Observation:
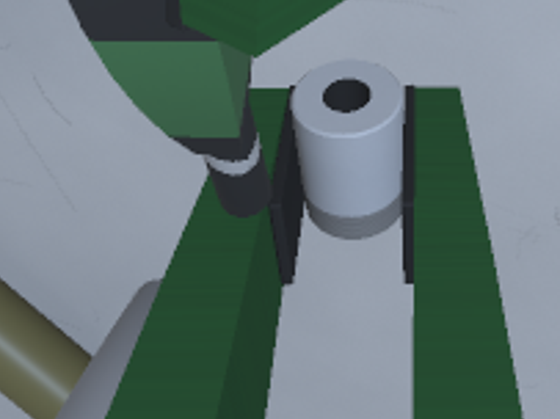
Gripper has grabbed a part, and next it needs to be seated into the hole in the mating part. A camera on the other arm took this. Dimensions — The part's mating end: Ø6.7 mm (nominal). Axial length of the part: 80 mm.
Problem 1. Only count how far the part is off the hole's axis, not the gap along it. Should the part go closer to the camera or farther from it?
Farther
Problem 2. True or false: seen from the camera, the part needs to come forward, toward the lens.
False
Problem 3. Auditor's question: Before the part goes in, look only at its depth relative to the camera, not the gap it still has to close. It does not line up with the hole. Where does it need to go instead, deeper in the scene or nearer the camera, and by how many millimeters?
Deeper in the scene, 17.2 mm
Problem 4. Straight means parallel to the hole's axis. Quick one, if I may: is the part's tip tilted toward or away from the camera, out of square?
Away
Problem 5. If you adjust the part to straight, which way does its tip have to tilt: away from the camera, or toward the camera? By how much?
Toward the camera, 11.2 degrees
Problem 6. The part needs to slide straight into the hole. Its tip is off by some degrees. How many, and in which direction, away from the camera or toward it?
11.2 degrees, away from the camera.
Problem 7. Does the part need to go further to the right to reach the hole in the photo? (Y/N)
Y
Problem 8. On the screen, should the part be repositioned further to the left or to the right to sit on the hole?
It should be repositioned further to the right.
